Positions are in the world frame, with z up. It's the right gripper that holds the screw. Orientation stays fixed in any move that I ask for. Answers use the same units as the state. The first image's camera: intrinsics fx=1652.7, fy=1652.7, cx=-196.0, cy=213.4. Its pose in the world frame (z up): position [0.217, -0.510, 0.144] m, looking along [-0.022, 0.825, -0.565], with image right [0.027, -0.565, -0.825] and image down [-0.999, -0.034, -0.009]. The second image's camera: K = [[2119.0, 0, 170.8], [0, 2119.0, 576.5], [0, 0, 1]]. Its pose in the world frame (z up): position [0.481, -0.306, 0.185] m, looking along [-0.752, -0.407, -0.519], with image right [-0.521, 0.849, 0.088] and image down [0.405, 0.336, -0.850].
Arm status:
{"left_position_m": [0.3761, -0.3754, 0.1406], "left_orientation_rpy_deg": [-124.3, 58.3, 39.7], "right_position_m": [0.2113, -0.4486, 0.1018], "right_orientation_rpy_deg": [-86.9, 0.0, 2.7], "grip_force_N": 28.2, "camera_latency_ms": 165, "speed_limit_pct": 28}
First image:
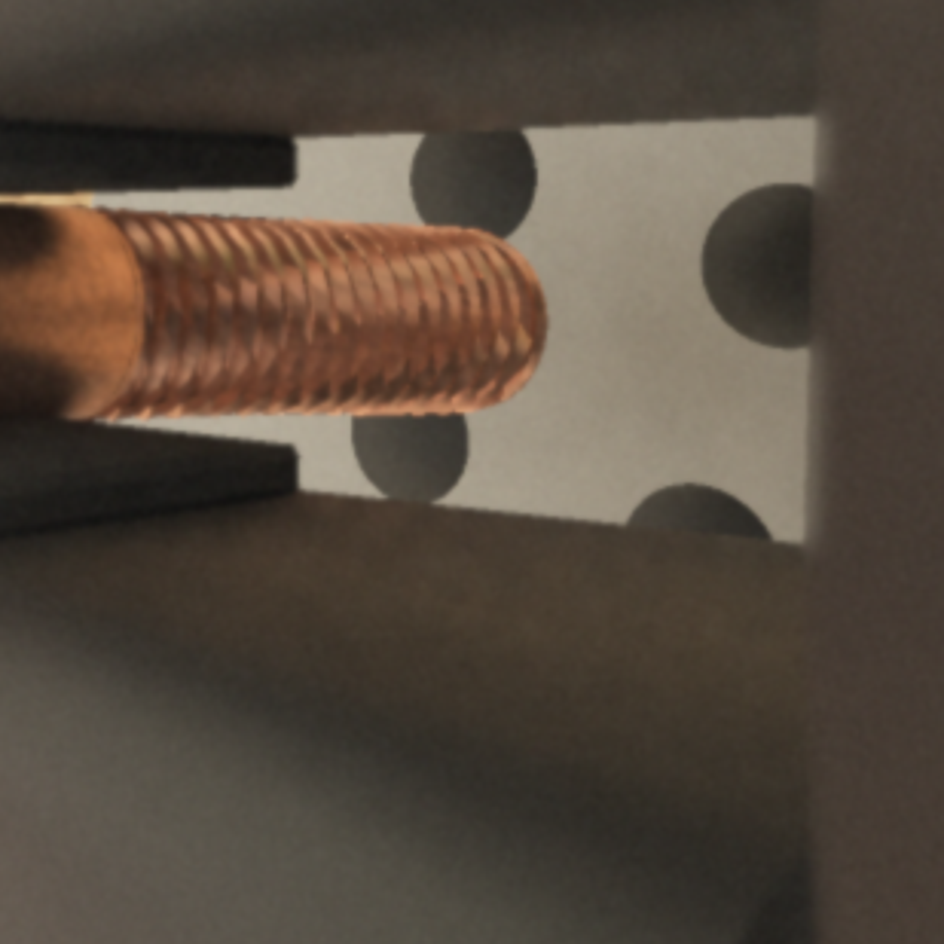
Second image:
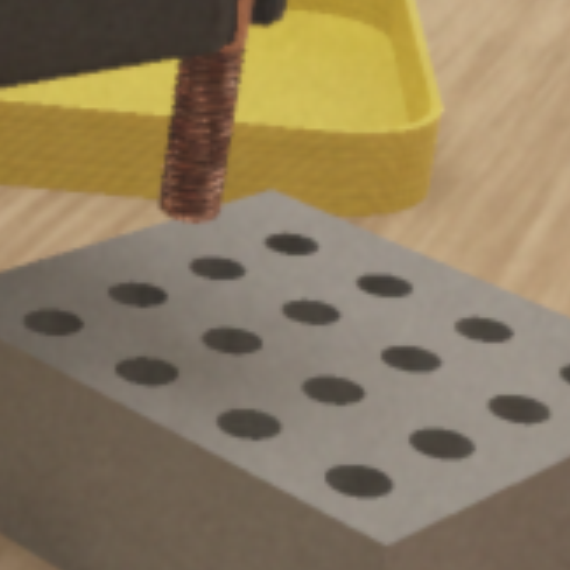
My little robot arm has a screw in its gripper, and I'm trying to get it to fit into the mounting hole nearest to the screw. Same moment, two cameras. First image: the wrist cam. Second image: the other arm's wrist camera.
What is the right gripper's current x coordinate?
0.2113 m
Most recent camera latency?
165 ms
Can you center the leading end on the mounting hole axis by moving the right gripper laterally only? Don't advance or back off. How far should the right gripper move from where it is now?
[0.0029, -0.0031, 0.0000]
